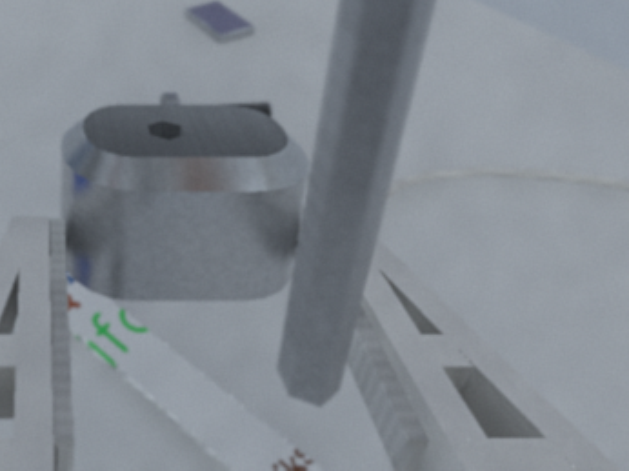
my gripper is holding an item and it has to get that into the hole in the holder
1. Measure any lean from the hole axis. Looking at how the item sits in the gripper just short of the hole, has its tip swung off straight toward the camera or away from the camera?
Its tip has swung 9° away from the camera.
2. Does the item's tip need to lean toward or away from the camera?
It needs to lean toward the camera.
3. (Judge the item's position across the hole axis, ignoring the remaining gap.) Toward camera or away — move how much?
30.4 mm away from the camera.
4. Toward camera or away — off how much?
30.4 mm toward the camera.
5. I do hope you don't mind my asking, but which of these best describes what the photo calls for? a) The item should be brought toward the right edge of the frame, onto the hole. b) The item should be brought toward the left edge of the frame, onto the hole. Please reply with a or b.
b
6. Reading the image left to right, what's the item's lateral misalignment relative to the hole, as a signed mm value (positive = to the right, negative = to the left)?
+12.7 mm
